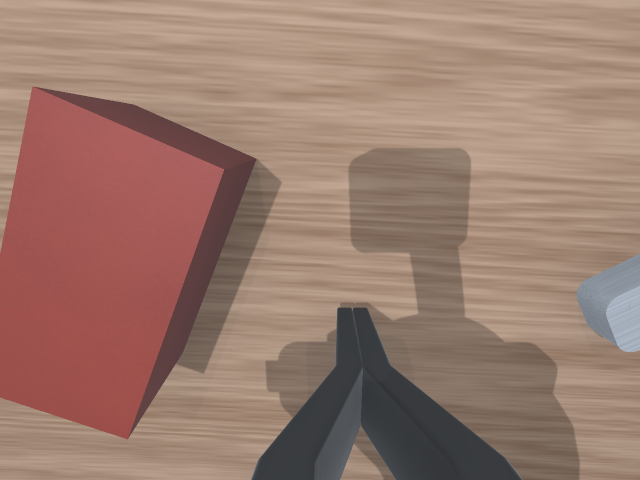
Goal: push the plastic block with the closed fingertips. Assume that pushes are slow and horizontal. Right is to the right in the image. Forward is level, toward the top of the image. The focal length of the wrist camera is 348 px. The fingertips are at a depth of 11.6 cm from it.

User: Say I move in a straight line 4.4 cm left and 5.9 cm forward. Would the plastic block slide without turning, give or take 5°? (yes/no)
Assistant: no

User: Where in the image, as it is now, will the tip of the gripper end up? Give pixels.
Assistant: (201, 150)

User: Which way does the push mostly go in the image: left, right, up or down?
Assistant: up

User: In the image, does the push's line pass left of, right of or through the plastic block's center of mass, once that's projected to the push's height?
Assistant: Right of it

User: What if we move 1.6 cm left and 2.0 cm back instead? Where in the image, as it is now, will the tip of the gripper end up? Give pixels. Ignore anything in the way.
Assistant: (304, 385)

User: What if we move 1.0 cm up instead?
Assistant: (354, 350)
